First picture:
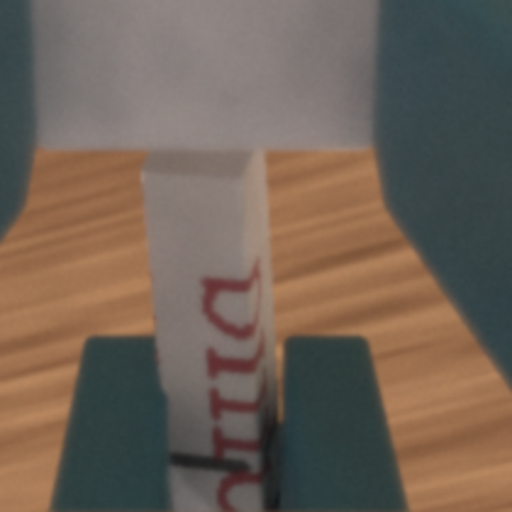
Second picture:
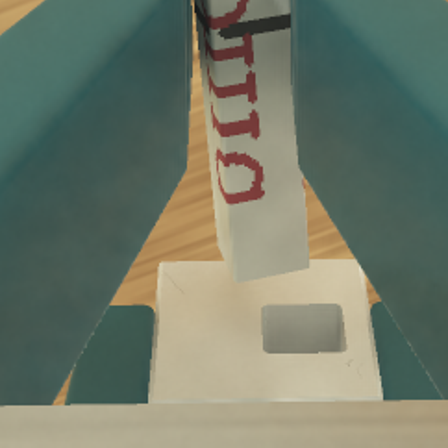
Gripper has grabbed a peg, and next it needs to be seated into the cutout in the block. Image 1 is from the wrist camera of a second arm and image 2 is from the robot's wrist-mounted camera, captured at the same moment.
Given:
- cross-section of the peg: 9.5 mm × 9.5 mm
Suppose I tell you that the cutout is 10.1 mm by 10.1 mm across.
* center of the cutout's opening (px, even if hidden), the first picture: x=148, y=71
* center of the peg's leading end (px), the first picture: x=202, y=148
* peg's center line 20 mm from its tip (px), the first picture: x=215, y=328
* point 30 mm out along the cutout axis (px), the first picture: x=152, y=350
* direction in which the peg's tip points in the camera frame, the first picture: [-0.06, -0.90, -0.42]
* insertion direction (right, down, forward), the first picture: [0.00, -0.91, -0.42]
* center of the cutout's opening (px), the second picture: x=303, y=328
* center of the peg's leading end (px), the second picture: x=263, y=255
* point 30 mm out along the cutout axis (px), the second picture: x=303, y=110
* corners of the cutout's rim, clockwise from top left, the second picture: x=261, y=304, x=341, y=303, x=347, y=352, x=263, y=353
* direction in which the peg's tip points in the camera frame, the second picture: [0.09, 0.92, 0.38]
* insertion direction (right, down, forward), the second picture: [0.02, 0.92, 0.39]
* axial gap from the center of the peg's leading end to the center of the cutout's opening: 9.2 mm
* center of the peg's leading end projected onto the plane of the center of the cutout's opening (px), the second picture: x=263, y=318
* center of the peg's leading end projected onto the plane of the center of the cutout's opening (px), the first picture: x=202, y=59
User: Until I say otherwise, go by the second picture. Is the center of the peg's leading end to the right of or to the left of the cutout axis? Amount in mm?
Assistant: 4.9 mm left
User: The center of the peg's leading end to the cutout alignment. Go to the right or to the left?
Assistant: right
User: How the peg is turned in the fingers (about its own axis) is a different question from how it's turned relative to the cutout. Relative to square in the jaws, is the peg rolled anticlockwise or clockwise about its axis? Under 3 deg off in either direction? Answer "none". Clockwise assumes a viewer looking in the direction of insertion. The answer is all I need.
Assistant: anticlockwise
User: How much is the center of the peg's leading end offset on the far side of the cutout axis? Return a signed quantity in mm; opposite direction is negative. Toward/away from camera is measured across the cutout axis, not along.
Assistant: 2.1
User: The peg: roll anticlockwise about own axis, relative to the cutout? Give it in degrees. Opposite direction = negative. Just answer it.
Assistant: 13.8
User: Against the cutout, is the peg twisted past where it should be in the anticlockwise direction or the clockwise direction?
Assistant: anticlockwise
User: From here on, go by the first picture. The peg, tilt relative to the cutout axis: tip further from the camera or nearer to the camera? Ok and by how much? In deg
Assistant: 0.1 deg nearer
